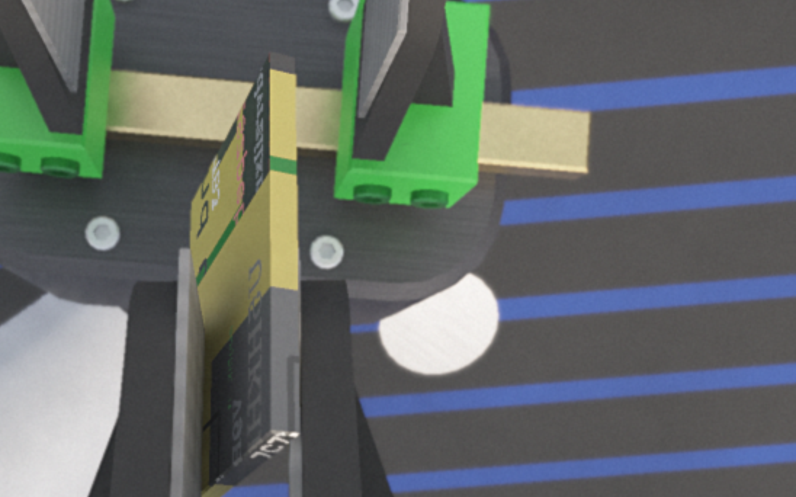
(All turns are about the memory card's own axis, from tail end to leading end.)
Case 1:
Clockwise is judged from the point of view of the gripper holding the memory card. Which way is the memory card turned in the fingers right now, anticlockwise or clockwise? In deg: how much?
clockwise, 20°
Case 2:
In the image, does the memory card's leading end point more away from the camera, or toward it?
away
